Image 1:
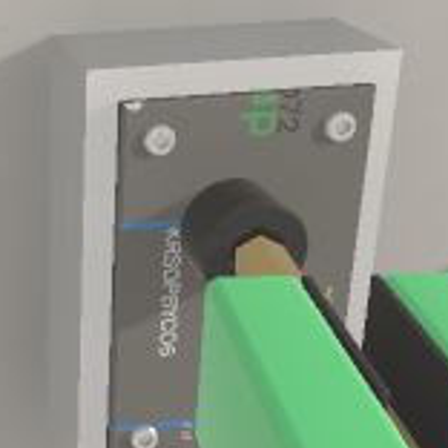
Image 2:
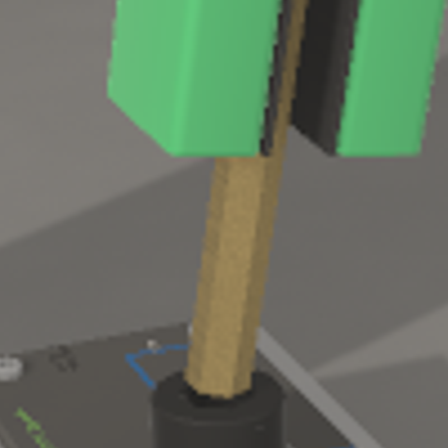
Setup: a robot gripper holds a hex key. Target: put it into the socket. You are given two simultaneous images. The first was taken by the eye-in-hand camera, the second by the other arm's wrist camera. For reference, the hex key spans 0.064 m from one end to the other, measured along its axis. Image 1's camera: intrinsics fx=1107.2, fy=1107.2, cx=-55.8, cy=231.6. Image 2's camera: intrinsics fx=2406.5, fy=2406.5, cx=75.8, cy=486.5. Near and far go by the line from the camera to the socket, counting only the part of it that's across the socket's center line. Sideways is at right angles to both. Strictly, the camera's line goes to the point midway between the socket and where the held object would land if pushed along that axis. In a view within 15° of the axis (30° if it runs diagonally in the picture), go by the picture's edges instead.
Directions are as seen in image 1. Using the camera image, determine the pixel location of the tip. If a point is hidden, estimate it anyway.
(258, 258)
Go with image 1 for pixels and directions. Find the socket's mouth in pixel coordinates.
(256, 254)
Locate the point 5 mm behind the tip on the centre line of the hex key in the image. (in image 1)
(267, 273)
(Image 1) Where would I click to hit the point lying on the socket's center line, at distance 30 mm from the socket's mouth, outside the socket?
(358, 358)
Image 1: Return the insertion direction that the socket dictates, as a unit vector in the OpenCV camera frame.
[-0.14, -0.39, 0.91]
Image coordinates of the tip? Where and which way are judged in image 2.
(217, 386)
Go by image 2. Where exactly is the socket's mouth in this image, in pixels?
(217, 392)
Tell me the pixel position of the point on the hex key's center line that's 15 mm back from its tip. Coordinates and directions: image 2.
(234, 266)
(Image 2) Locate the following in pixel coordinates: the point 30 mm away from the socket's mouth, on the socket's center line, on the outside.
(212, 149)
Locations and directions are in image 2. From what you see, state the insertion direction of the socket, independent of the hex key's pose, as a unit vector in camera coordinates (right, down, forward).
[0.05, 0.88, 0.47]
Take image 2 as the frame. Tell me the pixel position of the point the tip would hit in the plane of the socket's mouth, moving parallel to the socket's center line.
(217, 391)
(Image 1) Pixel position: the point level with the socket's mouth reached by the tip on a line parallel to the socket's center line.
(256, 256)
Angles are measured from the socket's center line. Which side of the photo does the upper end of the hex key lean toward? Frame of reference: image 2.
The right.
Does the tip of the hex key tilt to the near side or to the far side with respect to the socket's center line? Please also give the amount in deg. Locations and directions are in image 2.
near side, 3°
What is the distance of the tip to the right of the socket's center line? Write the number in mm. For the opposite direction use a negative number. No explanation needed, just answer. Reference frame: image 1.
-0.2
